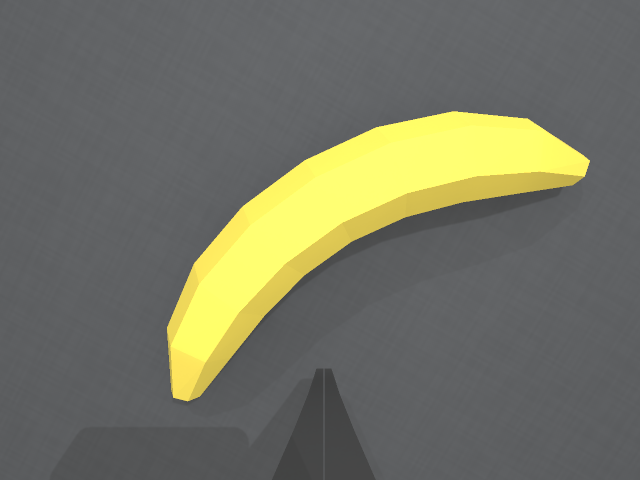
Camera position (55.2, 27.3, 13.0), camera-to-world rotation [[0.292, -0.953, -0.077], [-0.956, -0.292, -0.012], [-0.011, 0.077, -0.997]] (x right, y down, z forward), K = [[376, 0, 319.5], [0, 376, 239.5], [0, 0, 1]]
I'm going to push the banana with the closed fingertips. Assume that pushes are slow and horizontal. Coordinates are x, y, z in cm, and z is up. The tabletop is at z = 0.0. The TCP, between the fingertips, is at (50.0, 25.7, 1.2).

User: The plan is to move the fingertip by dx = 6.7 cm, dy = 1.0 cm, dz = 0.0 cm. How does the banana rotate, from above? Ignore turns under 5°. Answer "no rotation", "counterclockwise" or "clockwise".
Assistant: no rotation

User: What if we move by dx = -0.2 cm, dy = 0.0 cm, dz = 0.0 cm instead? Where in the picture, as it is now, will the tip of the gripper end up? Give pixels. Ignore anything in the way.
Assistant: (322, 384)

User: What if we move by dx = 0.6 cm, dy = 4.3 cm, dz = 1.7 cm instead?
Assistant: (182, 341)
